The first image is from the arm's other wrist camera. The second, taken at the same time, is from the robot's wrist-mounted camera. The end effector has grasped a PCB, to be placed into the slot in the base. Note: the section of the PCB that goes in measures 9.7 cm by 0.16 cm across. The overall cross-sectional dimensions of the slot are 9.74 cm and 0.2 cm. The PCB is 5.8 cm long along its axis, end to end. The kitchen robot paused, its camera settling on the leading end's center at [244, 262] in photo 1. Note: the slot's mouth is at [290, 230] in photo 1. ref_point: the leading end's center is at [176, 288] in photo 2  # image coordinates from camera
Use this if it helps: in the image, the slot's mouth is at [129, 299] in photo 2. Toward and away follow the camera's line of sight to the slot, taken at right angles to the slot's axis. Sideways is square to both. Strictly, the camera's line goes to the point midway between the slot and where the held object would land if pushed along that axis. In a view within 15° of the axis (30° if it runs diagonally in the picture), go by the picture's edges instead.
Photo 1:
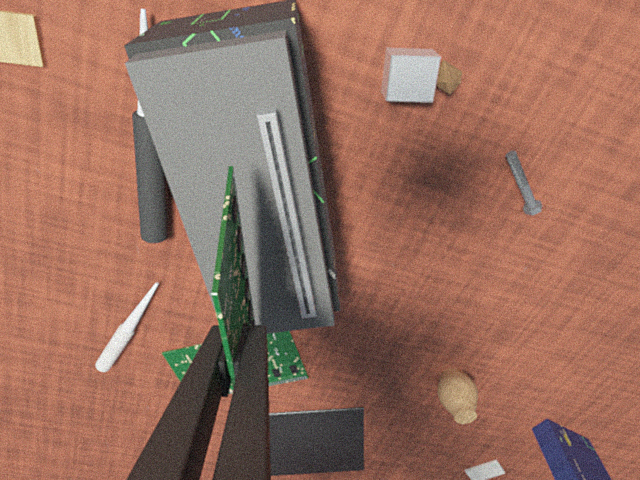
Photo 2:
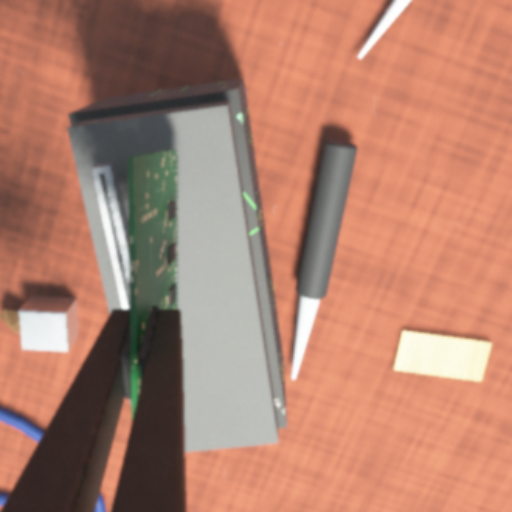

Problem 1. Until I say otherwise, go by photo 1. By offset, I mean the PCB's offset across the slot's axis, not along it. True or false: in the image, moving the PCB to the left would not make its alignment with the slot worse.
False
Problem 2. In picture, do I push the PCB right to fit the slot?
Yes
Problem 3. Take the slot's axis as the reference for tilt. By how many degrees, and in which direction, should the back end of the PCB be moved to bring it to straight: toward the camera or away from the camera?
9°, toward the camera
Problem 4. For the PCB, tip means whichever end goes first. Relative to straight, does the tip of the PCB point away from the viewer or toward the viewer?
toward
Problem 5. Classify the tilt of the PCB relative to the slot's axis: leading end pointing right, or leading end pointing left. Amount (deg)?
3° left
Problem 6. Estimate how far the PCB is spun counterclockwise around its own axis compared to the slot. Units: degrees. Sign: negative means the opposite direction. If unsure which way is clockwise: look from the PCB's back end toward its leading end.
-8
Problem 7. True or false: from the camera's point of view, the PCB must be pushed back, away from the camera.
False
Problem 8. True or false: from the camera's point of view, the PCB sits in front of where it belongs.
False
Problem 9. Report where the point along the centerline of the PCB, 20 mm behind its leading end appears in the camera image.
[242, 299]
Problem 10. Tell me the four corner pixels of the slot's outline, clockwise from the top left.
[266, 127], [271, 126], [309, 310], [305, 311]
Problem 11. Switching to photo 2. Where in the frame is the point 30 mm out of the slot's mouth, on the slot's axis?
[107, 340]
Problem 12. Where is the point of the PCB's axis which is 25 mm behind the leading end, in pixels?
[161, 309]
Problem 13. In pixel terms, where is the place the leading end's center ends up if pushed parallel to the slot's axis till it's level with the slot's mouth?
[180, 277]
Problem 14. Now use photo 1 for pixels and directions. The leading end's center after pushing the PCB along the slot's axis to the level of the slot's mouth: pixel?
[247, 249]
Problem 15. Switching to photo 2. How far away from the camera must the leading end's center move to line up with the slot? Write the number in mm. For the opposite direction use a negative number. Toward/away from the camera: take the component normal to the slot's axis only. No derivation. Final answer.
16
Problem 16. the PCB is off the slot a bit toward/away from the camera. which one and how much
toward, 16 mm
